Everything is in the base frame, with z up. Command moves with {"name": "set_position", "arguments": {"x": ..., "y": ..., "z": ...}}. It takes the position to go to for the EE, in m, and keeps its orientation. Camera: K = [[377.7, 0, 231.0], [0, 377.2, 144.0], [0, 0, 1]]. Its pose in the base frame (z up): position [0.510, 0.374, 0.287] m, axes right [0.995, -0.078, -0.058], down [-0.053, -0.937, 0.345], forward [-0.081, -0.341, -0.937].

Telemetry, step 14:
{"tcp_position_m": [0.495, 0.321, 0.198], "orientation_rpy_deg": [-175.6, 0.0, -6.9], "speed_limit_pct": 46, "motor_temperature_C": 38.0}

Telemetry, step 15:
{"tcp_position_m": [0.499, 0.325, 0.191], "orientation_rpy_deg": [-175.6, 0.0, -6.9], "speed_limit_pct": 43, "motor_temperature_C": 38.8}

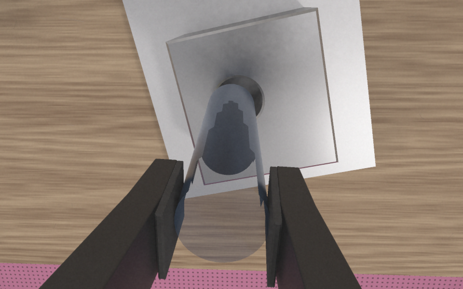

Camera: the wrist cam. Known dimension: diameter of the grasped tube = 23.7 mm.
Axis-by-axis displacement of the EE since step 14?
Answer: [0.004, 0.004, -0.007]
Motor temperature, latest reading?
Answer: 38.8 C
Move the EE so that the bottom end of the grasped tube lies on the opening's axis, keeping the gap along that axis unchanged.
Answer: {"name": "set_position", "arguments": {"x": 0.502, "y": 0.325, "z": 0.191}}
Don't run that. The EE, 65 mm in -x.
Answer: {"name": "set_position", "arguments": {"x": 0.434, "y": 0.325, "z": 0.191}}
